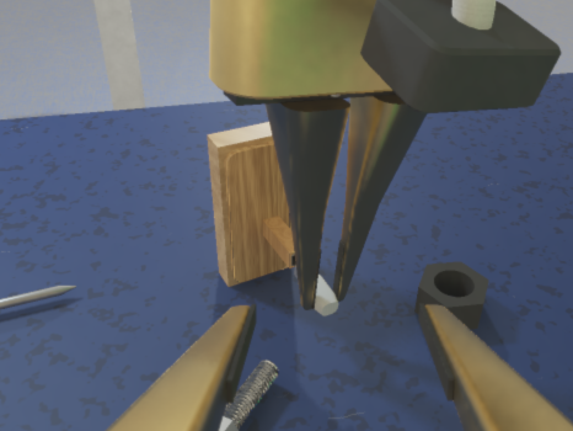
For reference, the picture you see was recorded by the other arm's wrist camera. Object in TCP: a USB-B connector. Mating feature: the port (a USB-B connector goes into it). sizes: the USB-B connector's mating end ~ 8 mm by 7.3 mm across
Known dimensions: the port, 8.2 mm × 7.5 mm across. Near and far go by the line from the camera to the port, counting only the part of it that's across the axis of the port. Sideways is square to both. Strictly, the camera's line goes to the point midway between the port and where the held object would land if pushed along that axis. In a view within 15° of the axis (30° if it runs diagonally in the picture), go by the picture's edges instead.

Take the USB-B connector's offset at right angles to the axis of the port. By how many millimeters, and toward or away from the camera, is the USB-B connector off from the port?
4.1 mm away from the camera.
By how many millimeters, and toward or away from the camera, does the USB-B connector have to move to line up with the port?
4.1 mm toward the camera.
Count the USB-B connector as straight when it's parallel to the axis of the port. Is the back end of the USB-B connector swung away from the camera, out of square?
Yes
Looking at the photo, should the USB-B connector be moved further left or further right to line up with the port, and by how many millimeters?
Further right, 2.7 mm
